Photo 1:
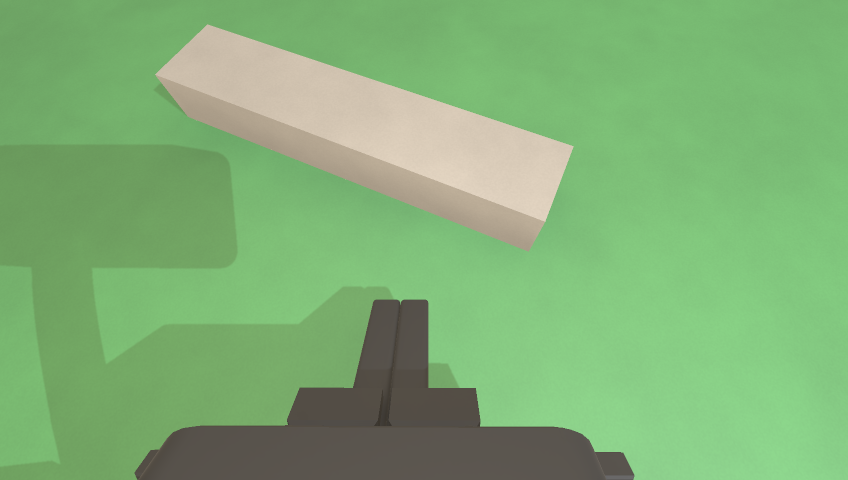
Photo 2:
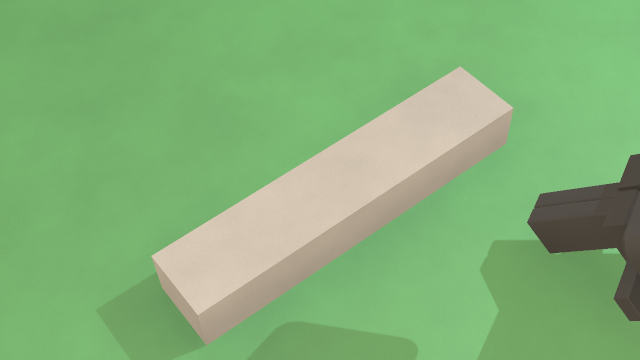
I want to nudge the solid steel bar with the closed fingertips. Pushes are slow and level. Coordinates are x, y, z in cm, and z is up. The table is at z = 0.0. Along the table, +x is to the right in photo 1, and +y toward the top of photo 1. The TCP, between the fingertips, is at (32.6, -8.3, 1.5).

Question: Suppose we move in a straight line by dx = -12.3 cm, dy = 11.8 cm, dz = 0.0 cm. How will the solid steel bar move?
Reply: It slides along with almost no turn.
